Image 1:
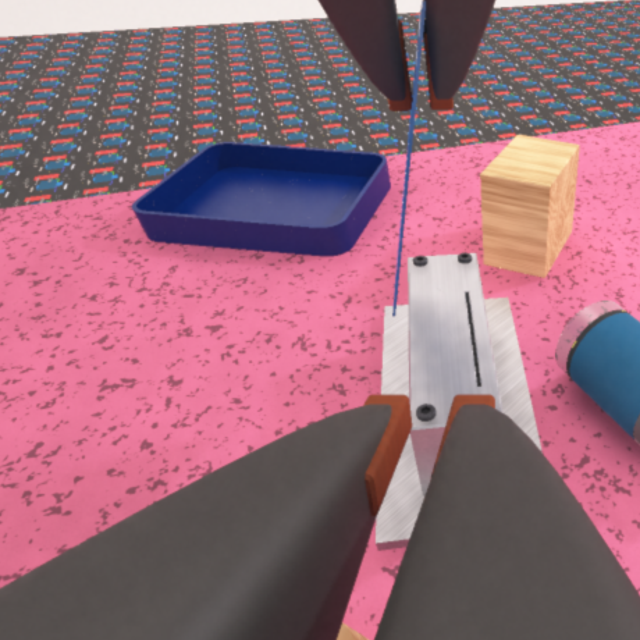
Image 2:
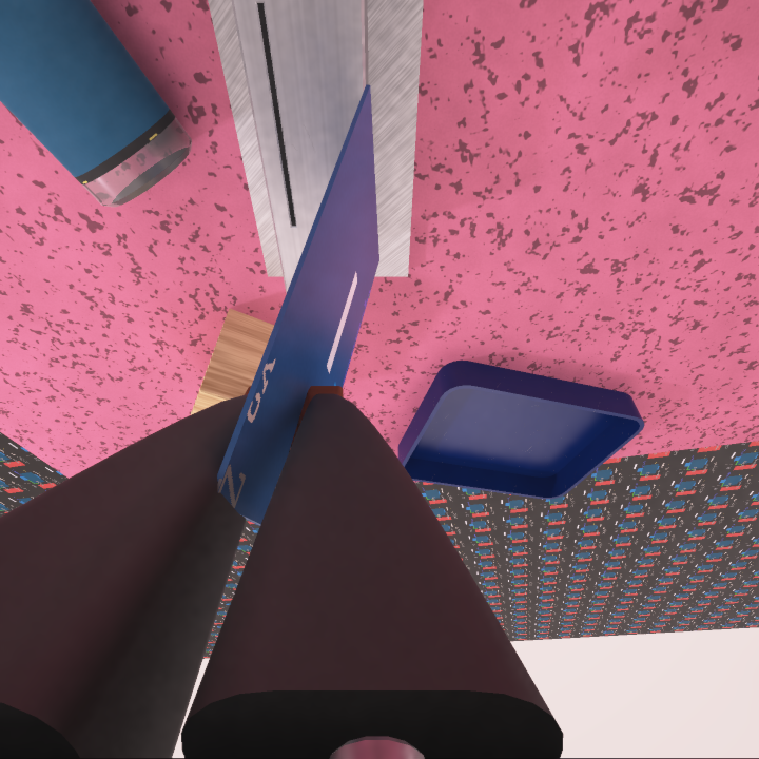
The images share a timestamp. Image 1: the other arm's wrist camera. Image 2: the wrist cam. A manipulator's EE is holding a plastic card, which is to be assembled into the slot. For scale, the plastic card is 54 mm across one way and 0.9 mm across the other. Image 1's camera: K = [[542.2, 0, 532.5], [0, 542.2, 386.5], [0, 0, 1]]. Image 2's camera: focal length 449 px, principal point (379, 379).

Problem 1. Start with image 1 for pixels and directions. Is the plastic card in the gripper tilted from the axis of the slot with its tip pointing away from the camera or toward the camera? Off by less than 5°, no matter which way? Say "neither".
Toward

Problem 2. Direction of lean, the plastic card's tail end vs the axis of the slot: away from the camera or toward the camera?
Away

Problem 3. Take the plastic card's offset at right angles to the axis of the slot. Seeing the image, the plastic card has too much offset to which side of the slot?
The left

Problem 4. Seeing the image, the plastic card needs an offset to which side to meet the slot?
The right

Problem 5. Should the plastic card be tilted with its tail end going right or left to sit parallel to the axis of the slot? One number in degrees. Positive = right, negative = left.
-14

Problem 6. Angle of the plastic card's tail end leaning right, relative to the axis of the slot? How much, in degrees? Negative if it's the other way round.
+14

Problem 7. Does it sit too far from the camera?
Yes.

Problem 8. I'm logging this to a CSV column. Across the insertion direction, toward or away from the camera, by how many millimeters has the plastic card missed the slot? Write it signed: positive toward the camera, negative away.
-9.0
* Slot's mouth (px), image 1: (472, 334)
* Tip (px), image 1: (395, 290)
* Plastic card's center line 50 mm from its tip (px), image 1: (410, 138)
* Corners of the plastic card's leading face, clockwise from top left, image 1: (395, 269), (398, 270), (395, 315), (392, 315)
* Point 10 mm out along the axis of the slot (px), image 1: (471, 312)
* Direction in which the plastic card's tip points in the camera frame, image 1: [-0.20, 0.88, 0.43]
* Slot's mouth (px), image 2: (279, 133)
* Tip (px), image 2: (374, 190)
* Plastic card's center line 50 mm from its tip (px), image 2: (320, 357)
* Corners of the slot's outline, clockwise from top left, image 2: (257, 8), (263, 8), (295, 223), (291, 223)
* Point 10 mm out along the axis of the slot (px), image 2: (273, 147)
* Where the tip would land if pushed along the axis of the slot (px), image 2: (374, 164)
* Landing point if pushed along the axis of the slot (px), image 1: (402, 326)

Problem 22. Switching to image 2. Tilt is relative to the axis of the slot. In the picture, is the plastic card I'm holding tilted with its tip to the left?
No

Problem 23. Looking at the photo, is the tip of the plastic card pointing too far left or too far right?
It's pointing too far right.

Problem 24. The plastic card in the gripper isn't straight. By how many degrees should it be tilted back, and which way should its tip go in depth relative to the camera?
21°, tip away from the camera

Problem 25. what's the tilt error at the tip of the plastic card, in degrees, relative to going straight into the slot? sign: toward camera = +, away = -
+21°
